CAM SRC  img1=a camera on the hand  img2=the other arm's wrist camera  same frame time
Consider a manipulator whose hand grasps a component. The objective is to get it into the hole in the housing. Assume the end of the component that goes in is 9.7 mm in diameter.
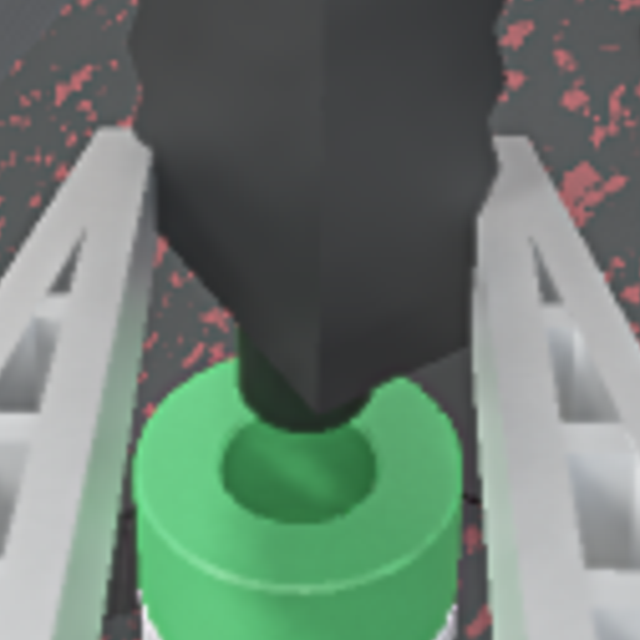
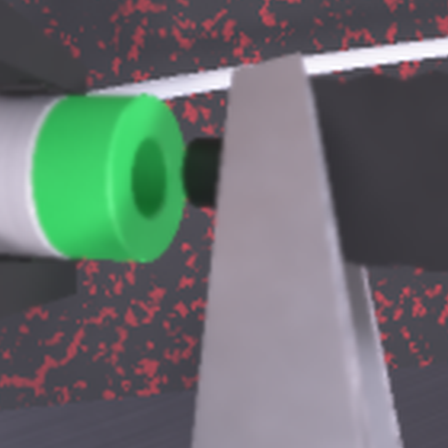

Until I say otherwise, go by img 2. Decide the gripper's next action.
Move the component 0.9 mm down in the image and 1.2 mm closer to the camera. Then guide it straight in.
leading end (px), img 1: [306, 386]
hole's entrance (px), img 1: [299, 461]
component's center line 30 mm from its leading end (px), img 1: [309, 56]
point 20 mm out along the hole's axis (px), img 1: [300, 258]
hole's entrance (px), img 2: [151, 178]
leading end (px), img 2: [195, 172]
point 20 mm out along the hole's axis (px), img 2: [287, 180]
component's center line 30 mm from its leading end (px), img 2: [414, 175]
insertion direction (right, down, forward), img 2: [-0.88, -0.03, 0.47]
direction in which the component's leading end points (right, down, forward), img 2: [-0.88, -0.03, 0.47]
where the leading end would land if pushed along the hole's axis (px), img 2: [155, 172]
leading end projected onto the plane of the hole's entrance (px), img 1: [305, 446]
